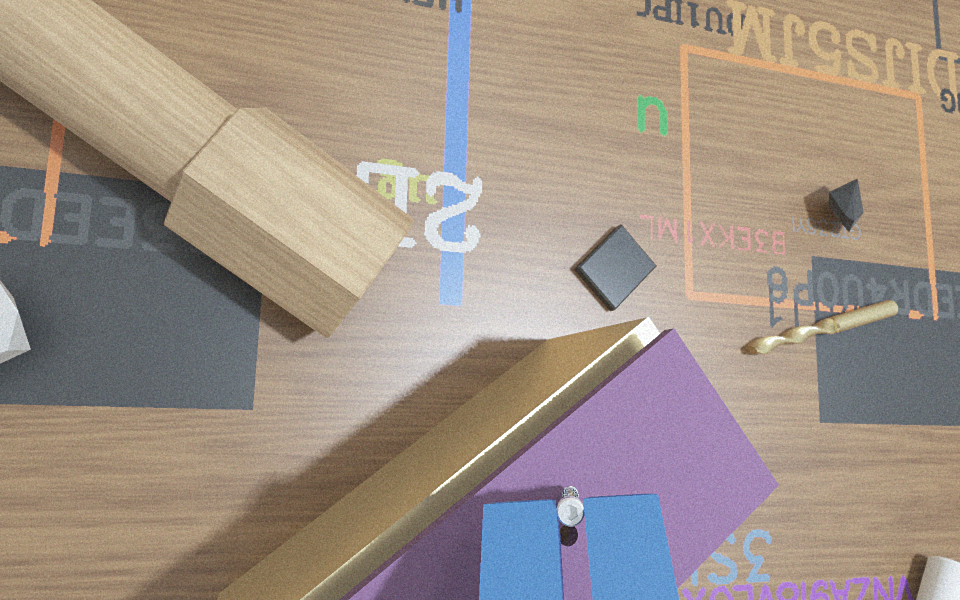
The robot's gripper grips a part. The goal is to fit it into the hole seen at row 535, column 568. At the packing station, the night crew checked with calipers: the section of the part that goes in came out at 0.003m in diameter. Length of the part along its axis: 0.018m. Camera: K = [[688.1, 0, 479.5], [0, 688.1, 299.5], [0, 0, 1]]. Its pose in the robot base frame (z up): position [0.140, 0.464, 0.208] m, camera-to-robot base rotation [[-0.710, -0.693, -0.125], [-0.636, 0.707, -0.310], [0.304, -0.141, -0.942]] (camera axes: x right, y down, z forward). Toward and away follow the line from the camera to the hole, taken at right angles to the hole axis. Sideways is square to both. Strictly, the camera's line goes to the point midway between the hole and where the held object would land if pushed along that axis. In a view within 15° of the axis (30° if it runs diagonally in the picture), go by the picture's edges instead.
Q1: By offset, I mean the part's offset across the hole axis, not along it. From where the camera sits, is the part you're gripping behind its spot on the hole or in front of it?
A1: In front
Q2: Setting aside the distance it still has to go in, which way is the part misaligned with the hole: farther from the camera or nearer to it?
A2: Nearer
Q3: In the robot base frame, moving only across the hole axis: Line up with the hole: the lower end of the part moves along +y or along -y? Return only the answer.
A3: +y
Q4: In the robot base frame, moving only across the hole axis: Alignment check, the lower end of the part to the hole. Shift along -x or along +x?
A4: -x
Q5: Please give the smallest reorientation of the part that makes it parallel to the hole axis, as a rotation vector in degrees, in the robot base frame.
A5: [19, -17, 0]
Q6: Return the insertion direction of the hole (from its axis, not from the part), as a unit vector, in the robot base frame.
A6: [0.00, 0.00, -1.00]
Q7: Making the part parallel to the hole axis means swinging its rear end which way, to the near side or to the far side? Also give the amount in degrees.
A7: 22.9° to the far side
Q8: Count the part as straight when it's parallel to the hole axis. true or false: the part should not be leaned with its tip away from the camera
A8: true
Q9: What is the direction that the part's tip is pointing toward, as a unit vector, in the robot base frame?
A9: [-0.29, -0.32, -0.90]
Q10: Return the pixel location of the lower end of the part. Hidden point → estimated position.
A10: (570, 493)
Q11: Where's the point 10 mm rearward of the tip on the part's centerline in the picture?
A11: (570, 503)
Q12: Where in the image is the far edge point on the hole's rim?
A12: (577, 538)
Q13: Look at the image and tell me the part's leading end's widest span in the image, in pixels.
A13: 16
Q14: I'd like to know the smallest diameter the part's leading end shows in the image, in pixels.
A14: 16
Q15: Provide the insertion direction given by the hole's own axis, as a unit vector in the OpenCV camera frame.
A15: [-0.30, 0.14, 0.94]
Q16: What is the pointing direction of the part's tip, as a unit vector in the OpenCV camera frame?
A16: [0.13, 0.10, 0.99]
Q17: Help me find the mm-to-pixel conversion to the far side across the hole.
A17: 4.8
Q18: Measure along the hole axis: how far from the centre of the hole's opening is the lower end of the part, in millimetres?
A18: 2 mm
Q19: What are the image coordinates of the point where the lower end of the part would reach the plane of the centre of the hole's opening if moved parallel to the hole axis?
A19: (565, 491)
